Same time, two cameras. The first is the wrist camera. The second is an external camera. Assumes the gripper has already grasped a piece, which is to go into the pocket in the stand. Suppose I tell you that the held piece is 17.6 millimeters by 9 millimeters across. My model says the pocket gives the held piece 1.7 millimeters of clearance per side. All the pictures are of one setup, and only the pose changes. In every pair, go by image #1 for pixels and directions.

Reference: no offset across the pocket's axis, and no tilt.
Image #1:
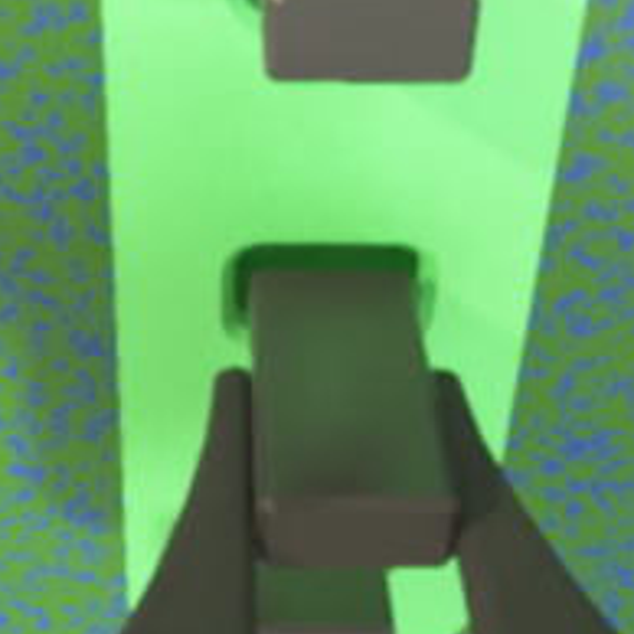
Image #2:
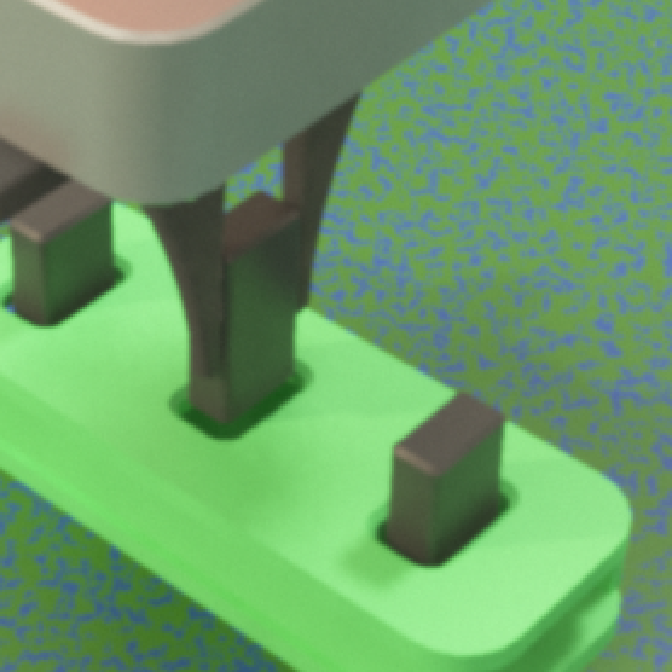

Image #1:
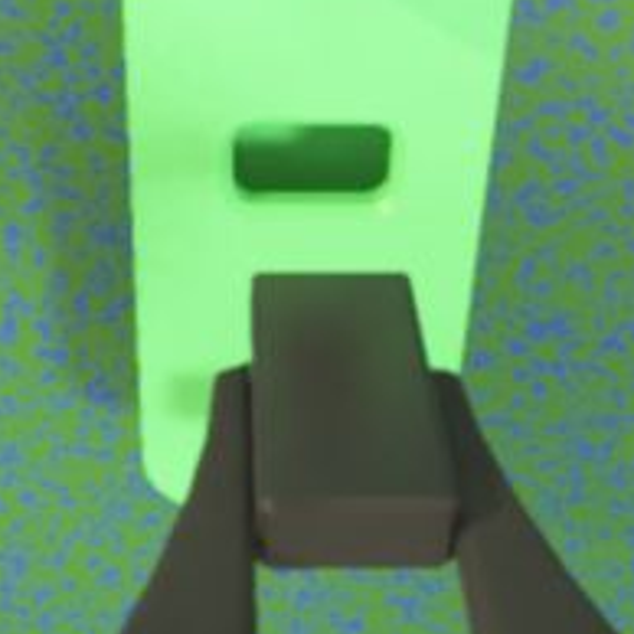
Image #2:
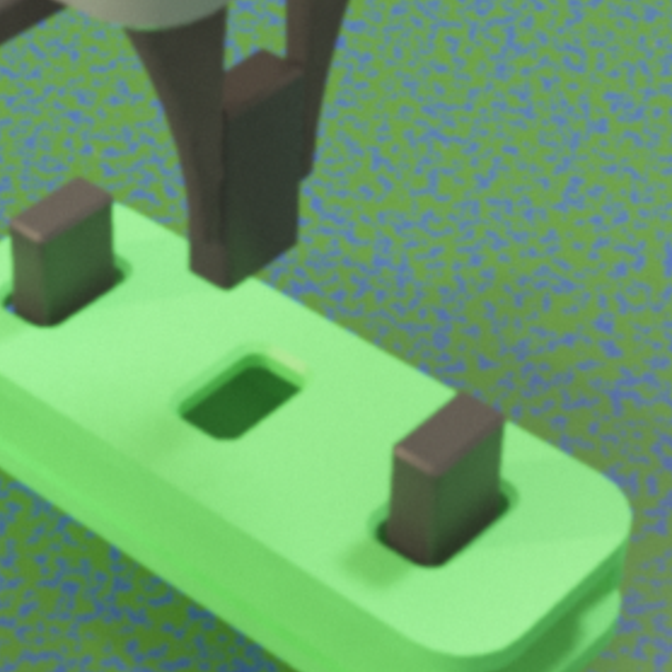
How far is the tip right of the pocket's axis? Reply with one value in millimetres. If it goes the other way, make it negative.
0

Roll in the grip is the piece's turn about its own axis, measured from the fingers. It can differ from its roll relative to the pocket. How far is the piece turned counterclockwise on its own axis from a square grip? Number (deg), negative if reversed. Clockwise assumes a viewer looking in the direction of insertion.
0

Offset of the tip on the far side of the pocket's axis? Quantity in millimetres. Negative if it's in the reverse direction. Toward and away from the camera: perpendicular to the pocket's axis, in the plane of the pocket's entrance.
0

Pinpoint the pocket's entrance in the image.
(313, 170)

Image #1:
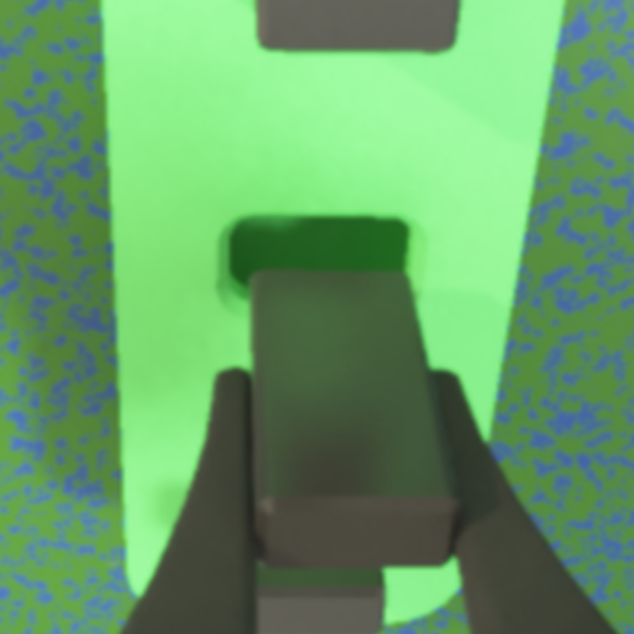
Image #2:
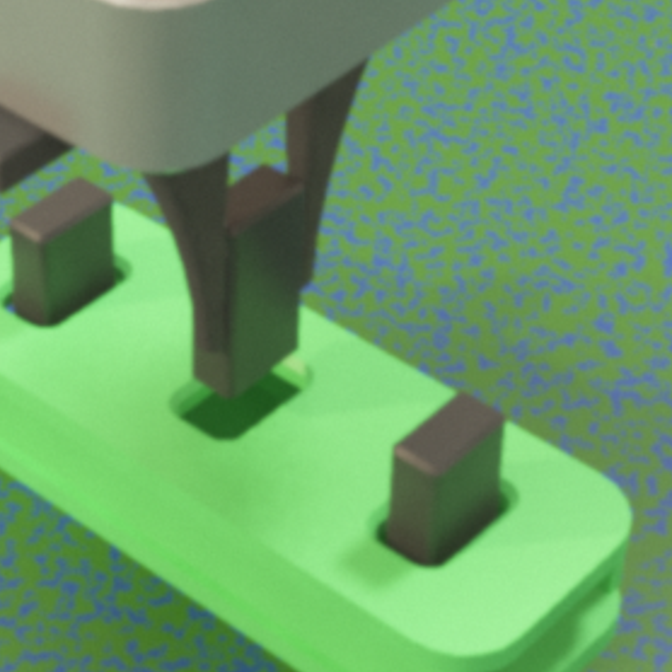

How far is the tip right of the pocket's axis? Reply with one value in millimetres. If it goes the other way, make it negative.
0

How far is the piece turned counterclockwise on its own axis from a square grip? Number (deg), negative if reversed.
0

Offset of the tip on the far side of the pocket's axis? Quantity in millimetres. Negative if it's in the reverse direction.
0

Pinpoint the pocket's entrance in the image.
(321, 267)
